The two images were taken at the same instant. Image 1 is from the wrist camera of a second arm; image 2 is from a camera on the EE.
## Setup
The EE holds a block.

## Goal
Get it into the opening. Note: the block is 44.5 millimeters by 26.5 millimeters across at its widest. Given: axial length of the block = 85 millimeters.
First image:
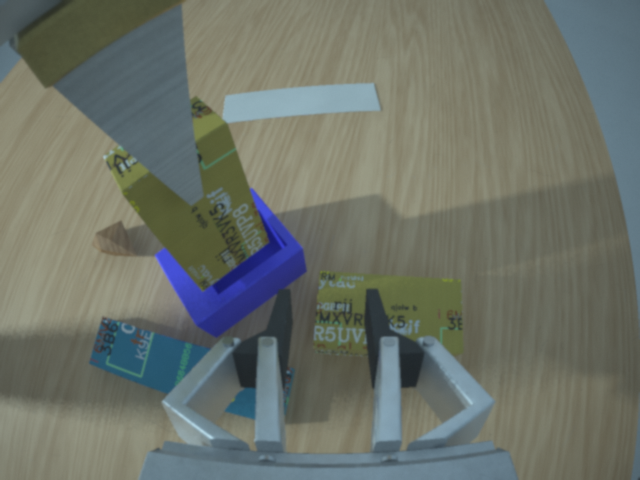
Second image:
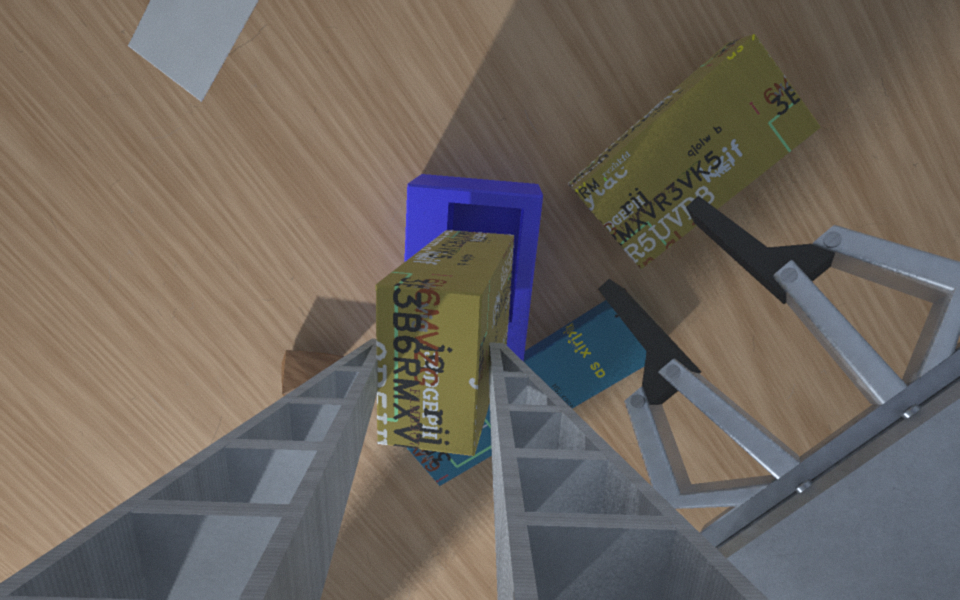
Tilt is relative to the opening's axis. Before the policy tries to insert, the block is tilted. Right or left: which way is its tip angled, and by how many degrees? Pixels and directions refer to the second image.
Right, 6.0 degrees
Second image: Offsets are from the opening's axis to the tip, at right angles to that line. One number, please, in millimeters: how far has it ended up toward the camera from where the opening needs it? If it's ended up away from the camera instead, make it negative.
-7.4 mm
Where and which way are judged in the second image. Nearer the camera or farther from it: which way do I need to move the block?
Nearer the camera.
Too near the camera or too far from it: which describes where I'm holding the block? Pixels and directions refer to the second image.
Too far from it.
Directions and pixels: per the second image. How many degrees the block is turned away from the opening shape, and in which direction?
2.2° counterclockwise
